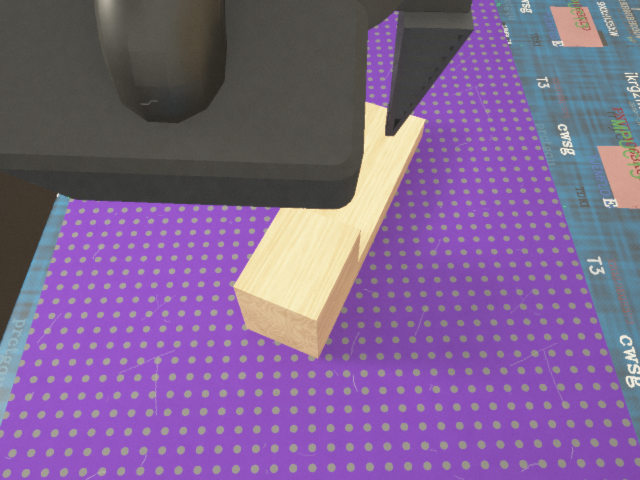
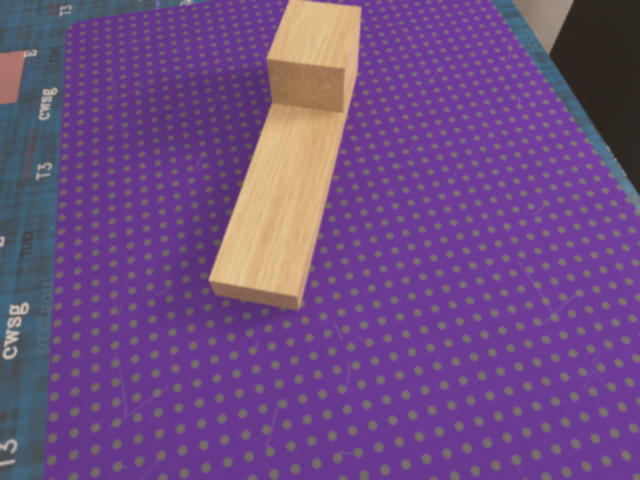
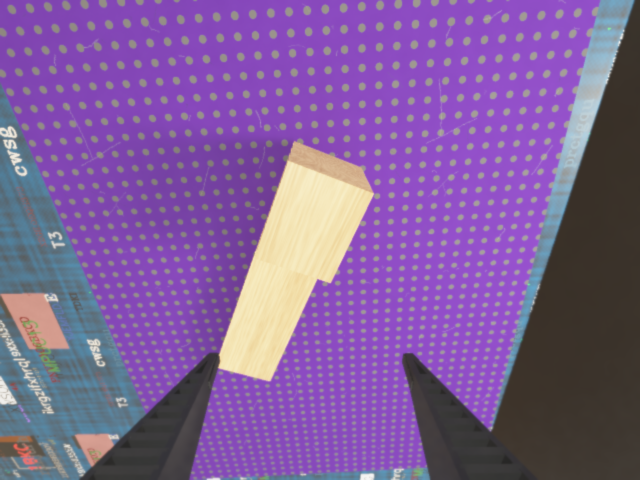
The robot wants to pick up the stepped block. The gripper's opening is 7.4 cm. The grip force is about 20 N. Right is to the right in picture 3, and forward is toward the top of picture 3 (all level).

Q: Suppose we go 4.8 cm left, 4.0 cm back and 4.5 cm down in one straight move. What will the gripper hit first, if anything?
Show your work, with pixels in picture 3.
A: Path of the gripper's tip: (311, 357) to (229, 351)
Height above the table: 9.5 cm to 5.1 cm
Nothing is in the way.
Answer: Nothing
